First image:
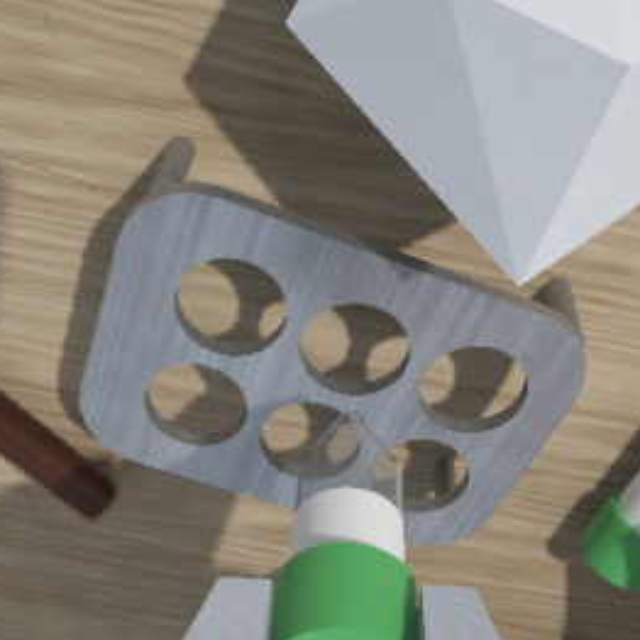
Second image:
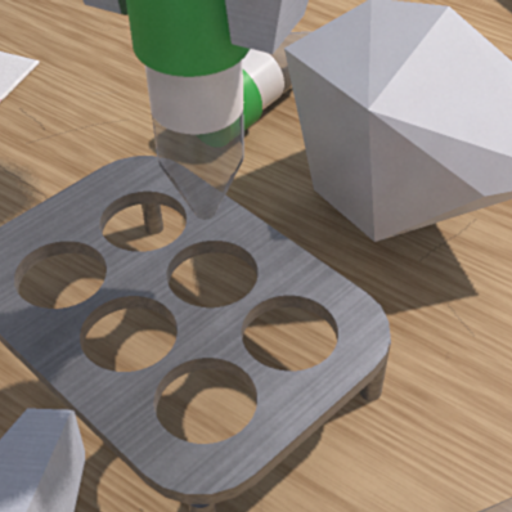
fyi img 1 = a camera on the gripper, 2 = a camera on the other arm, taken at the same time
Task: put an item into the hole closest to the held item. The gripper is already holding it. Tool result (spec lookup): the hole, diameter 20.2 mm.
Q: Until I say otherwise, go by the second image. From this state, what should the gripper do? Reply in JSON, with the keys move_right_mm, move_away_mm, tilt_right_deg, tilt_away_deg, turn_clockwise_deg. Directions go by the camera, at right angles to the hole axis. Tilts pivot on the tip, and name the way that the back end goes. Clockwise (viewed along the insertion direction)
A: {"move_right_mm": 0.4, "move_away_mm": 0.7, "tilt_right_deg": 0, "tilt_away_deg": 0, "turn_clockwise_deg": 0}
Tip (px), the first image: (351,419)
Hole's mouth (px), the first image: (354,351)
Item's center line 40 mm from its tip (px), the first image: (345,602)
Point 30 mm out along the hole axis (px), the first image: (349,461)
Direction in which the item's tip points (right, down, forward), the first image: [0.06, -0.69, 0.72]
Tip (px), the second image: (205,212)
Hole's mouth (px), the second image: (212,272)
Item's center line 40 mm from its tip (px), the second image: (191,29)
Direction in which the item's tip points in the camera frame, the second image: [-0.01, 0.61, 0.79]
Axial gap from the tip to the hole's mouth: 18.5 mm
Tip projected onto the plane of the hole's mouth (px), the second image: (210,275)
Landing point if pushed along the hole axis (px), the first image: (354,355)
